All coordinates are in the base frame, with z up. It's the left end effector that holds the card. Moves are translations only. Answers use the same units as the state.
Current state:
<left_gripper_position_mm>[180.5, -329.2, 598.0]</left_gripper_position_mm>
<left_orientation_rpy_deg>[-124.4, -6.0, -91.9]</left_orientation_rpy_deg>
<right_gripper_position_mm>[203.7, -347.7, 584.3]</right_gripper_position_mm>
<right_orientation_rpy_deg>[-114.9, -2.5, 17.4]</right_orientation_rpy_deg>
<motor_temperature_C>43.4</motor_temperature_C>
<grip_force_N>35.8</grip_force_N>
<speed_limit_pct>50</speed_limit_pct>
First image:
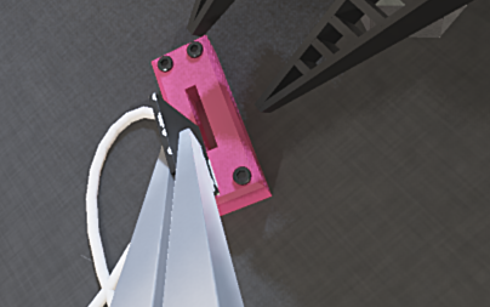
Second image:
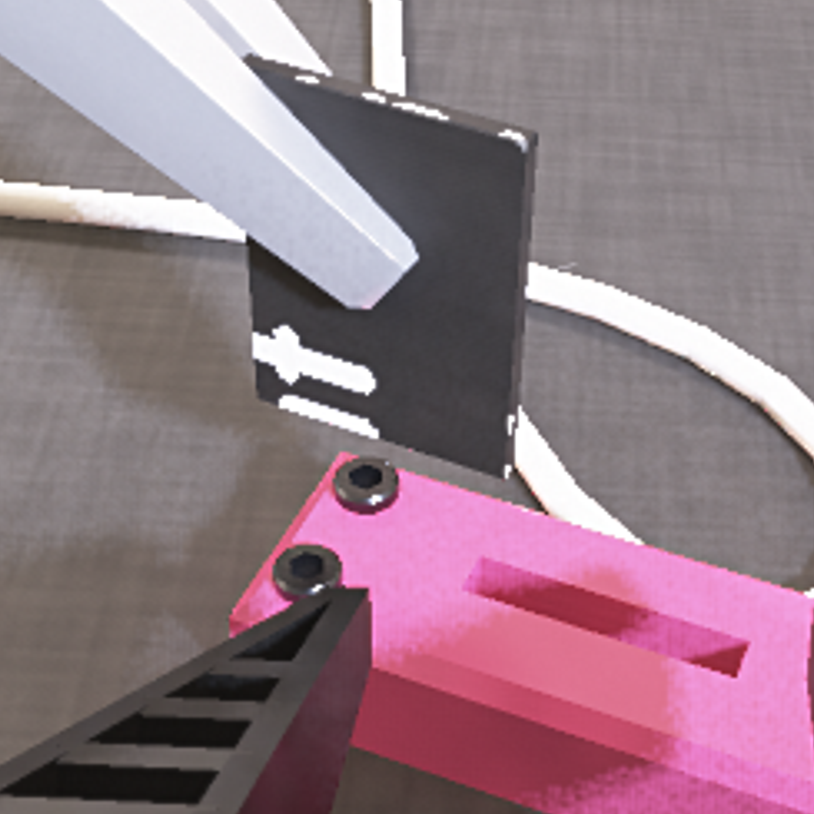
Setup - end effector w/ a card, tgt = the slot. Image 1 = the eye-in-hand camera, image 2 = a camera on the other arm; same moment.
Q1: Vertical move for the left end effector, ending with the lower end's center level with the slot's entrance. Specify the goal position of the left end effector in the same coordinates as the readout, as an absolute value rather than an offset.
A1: [180.5, -329.2, 584.2]

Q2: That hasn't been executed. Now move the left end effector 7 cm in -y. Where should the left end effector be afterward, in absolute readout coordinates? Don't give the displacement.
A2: [180.5, -399.2, 598.0]
